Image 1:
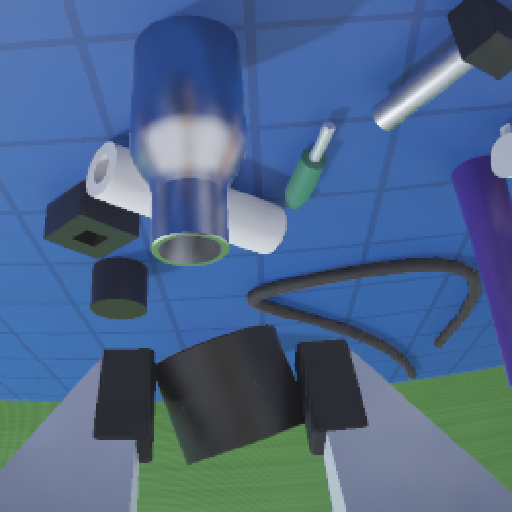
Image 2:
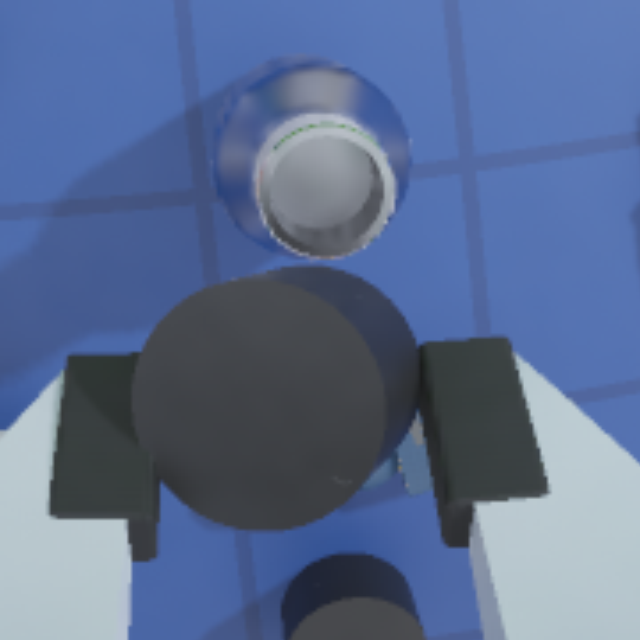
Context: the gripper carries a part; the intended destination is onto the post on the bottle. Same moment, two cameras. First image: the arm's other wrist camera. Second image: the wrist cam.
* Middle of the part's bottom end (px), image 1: [213, 348]
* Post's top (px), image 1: [190, 250]
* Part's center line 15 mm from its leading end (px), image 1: [242, 423]
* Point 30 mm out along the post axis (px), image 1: [192, 380]
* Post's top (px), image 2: [327, 192]
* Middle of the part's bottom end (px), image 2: [309, 376]
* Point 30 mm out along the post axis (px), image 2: [349, 237]
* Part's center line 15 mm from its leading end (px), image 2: [268, 400]
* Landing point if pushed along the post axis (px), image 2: [296, 311]
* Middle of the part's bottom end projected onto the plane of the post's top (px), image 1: [209, 217]

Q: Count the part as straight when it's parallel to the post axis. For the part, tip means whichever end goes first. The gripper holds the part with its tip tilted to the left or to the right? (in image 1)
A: The tip is tilted to the left.

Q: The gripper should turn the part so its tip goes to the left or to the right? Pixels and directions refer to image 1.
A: So the tip goes to the right.

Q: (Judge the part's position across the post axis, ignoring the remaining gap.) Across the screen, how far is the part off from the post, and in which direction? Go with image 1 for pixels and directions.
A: 4.2 mm to the right

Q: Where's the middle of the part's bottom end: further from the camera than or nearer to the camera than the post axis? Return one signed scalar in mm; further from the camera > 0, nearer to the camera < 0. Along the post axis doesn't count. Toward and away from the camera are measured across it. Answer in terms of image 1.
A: -15.1

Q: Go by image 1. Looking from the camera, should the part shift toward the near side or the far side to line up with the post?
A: Far side

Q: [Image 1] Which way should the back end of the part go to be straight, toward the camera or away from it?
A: Toward the camera, by 8.6°.

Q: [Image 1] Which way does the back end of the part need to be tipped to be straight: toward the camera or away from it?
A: The back end needs to be tipped toward the camera.
